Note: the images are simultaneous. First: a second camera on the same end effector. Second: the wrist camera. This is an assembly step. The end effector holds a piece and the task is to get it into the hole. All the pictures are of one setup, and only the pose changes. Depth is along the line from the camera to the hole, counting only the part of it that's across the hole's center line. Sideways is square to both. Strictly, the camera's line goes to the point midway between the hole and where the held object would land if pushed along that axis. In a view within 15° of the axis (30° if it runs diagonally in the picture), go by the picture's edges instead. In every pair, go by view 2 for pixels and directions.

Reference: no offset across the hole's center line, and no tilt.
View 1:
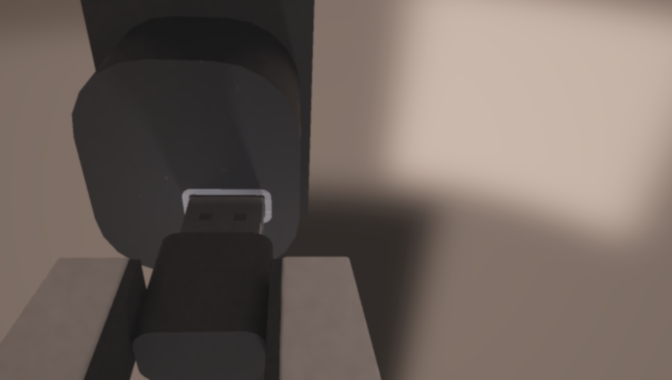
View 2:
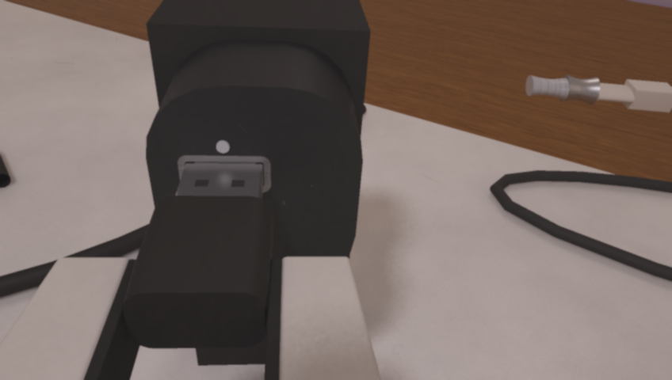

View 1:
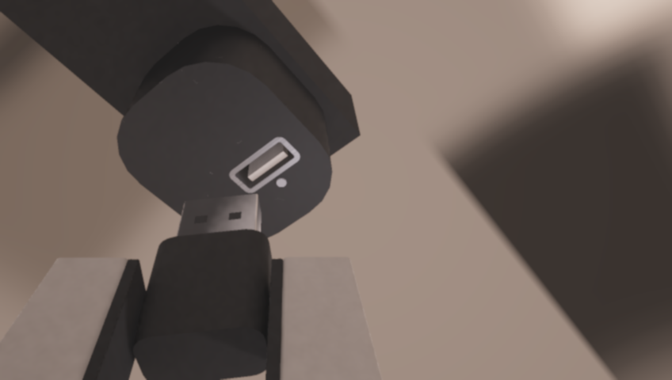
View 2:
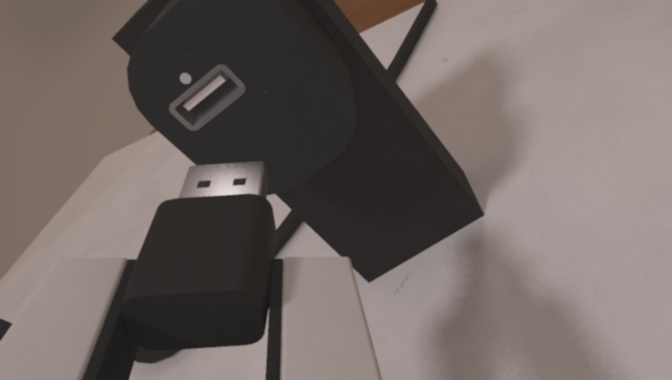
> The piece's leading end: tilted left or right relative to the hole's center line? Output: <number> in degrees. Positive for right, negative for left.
1

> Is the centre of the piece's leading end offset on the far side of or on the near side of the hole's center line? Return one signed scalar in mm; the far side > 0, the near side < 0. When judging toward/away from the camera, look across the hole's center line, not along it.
2.2

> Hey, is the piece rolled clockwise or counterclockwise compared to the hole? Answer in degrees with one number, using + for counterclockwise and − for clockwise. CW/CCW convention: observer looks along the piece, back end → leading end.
-34

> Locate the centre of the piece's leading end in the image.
(229, 174)

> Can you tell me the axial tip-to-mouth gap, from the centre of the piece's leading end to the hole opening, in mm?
19.2

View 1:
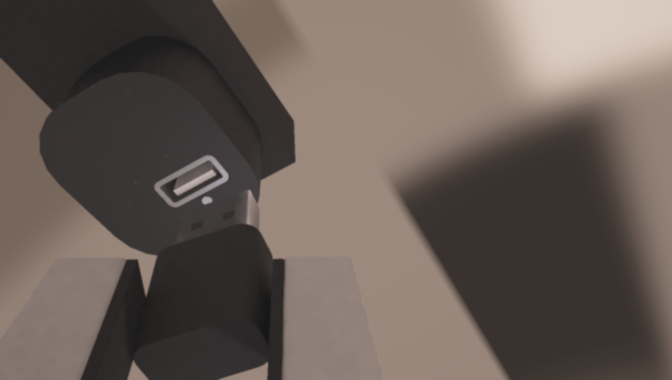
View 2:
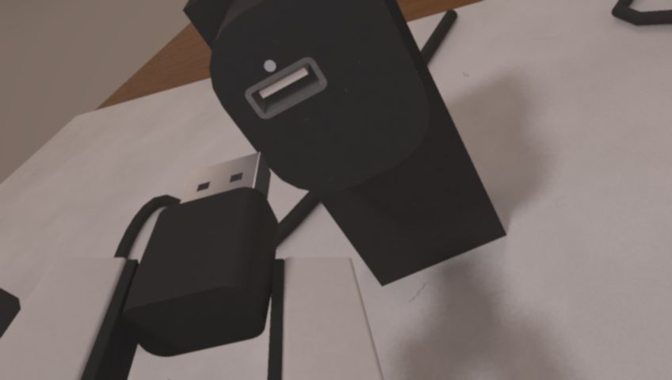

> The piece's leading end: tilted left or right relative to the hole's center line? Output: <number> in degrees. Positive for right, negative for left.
1

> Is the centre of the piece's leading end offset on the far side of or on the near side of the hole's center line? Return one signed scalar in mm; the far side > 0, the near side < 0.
7.4

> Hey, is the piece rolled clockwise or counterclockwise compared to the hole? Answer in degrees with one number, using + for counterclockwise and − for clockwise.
-11

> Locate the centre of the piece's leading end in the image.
(231, 172)

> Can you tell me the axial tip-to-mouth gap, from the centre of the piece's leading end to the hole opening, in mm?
18.1
